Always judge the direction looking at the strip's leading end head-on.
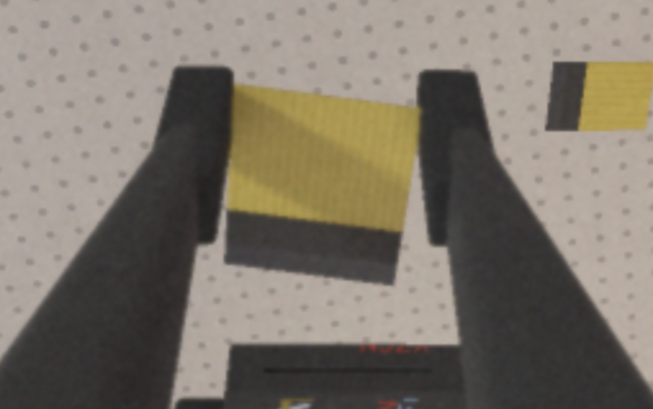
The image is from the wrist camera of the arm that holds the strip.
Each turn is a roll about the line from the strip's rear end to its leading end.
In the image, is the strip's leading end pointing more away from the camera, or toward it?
Away
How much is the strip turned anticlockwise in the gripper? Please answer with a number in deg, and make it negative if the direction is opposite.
6
